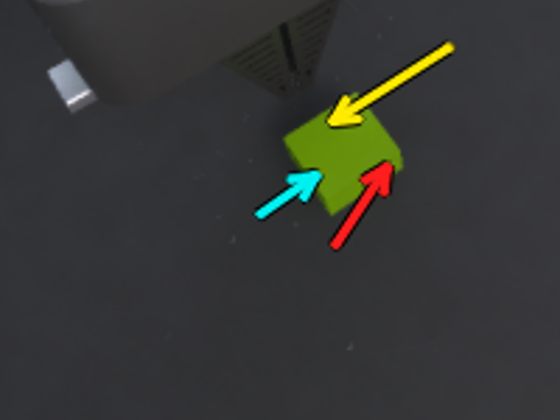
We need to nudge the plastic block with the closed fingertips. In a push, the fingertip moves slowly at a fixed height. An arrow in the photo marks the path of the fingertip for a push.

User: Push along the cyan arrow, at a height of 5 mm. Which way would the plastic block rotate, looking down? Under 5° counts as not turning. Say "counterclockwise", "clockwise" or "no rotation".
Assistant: no rotation
